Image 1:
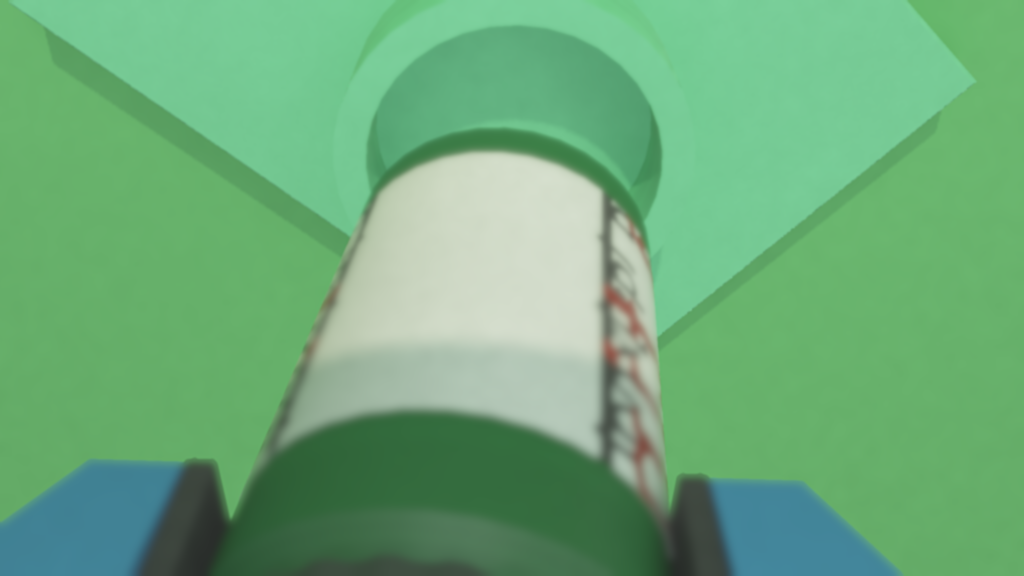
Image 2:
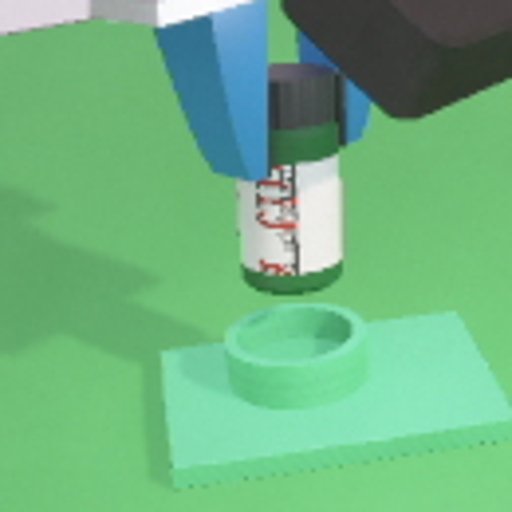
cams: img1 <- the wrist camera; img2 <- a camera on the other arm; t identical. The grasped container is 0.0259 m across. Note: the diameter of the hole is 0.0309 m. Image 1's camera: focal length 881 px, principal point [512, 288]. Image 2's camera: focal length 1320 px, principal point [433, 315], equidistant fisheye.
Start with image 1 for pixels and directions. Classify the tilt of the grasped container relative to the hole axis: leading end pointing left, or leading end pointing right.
Right
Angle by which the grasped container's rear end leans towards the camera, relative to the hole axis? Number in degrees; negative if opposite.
-1
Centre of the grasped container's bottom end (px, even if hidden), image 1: [504, 247]
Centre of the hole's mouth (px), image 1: [514, 171]
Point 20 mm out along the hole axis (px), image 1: [515, 280]
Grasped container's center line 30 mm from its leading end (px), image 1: [461, 510]
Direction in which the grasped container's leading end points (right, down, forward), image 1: [0.09, -0.59, 0.80]
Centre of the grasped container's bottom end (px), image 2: [291, 280]
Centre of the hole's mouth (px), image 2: [294, 333]
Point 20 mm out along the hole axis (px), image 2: [288, 263]
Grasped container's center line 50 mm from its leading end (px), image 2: [284, 89]
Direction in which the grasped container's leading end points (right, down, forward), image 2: [0.00, 0.93, 0.36]
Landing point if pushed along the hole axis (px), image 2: [296, 331]
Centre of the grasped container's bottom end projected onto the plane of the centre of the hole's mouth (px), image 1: [505, 171]
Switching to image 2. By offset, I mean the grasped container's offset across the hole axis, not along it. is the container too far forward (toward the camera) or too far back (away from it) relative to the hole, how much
too far back, 0.8 mm
